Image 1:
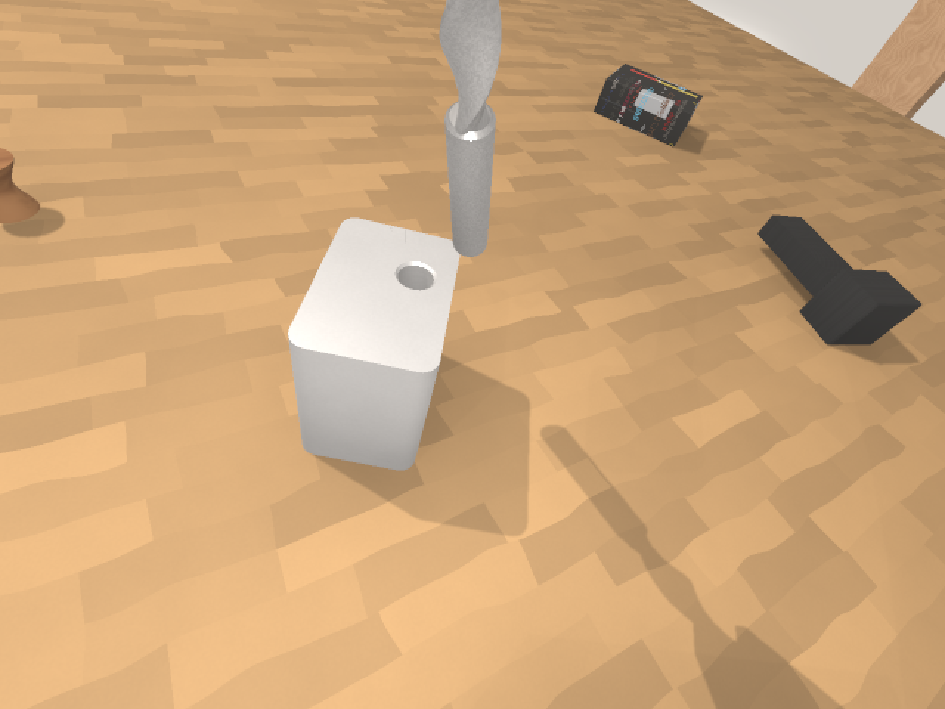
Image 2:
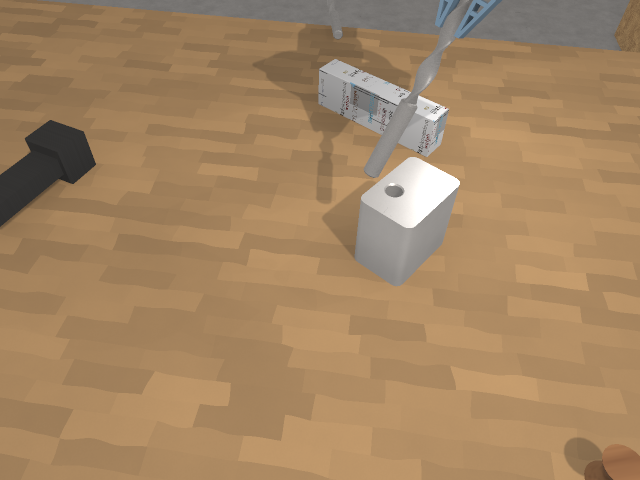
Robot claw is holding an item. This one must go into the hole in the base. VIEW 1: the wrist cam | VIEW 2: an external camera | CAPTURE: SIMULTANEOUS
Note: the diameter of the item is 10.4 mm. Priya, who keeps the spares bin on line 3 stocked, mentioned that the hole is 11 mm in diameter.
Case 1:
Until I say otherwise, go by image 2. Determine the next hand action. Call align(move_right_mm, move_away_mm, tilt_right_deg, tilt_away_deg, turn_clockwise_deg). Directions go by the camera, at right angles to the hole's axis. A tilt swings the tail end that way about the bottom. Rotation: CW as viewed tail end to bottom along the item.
align(15.9, -0.5, -20, -17, 0)
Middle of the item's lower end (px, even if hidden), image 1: (470, 243)
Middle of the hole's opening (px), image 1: (416, 275)
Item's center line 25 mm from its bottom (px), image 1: (470, 191)
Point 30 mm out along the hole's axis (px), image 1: (430, 186)
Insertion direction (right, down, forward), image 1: [-0.21, 0.63, 0.75]
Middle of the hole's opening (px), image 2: (394, 190)
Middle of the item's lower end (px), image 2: (370, 173)
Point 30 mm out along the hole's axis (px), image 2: (400, 152)
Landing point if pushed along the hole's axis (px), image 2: (368, 186)
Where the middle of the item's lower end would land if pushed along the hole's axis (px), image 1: (463, 269)
